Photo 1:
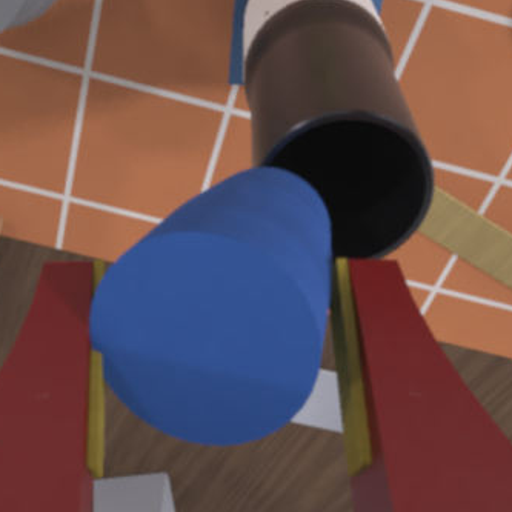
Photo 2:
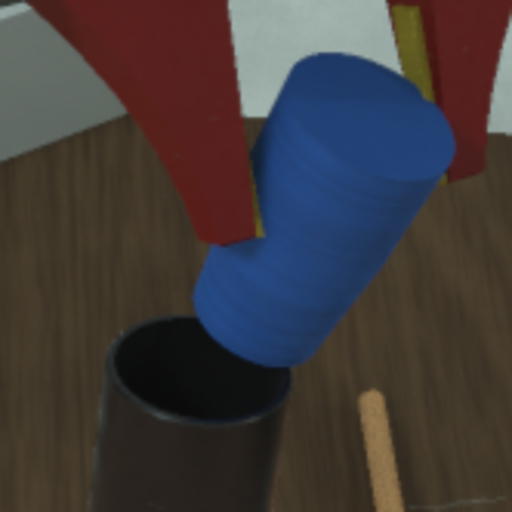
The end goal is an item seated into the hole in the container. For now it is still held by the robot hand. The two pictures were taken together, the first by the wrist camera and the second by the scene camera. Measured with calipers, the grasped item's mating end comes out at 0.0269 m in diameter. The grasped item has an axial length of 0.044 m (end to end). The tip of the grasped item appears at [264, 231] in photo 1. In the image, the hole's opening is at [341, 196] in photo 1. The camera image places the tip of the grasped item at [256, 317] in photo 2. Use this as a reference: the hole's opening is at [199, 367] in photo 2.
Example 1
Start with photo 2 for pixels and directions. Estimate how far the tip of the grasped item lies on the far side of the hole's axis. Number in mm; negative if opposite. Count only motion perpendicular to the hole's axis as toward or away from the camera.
+11.2

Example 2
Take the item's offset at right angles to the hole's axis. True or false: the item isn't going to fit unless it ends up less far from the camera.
True

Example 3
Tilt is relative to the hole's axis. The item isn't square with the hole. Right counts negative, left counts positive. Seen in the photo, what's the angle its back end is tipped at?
-16.8°

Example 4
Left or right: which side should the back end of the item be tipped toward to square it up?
Left

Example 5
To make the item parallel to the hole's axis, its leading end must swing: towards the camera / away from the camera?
towards

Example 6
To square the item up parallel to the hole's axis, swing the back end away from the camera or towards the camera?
away
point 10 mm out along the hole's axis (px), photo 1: [347, 227]
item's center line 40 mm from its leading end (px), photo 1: [208, 331]
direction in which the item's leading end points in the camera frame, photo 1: [0.29, -0.41, 0.86]
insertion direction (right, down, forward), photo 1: [0.09, -0.62, 0.78]
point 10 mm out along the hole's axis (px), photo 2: [207, 316]
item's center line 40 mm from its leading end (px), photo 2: [360, 134]
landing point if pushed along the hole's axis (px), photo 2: [253, 334]
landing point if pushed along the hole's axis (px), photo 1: [264, 220]
